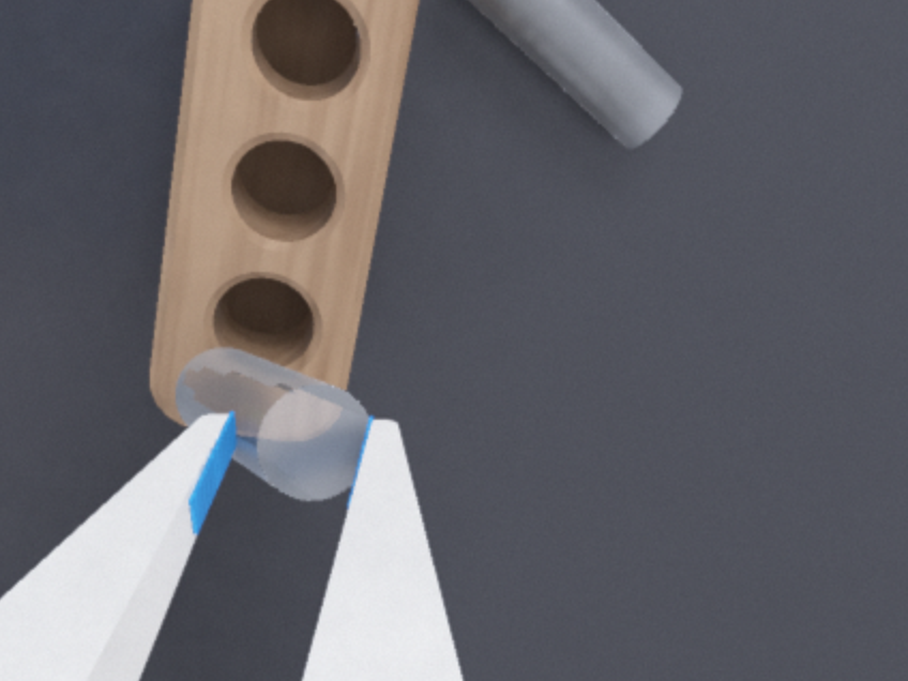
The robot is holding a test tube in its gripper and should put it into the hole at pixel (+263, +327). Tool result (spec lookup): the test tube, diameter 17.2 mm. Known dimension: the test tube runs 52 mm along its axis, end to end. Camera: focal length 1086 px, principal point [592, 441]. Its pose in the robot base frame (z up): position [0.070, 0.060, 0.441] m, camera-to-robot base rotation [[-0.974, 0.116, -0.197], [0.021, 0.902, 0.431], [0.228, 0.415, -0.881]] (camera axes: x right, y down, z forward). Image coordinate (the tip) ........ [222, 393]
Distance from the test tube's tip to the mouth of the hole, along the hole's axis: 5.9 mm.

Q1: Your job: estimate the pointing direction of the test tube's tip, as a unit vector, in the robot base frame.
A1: [0.35, 0.18, -0.92]
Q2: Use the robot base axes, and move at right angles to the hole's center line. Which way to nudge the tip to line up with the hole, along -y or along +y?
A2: -y
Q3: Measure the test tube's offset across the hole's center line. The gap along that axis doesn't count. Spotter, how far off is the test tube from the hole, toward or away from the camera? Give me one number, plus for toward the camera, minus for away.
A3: -12.0 mm
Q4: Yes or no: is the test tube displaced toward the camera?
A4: No
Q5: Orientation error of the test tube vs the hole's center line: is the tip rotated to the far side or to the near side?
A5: far side
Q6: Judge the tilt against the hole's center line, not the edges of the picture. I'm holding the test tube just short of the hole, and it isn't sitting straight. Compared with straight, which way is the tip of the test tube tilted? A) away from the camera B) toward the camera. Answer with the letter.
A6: A
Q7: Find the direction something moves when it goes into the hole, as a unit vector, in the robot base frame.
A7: [0.00, 0.00, -1.00]
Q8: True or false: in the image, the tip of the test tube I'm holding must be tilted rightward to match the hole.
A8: True
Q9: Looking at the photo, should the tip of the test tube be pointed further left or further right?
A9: It should be pointed further right.
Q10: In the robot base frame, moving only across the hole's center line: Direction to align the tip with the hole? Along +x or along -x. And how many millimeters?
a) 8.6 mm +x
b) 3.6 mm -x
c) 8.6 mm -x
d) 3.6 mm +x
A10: c
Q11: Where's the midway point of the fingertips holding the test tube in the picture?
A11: [303, 429]
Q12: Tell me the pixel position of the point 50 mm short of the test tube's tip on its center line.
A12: [313, 440]
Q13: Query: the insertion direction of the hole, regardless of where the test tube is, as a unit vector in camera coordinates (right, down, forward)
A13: [-0.23, -0.42, 0.88]
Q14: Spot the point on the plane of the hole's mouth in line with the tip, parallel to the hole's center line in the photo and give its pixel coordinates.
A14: [225, 381]
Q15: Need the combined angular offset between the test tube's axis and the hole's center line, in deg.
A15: 23.1°
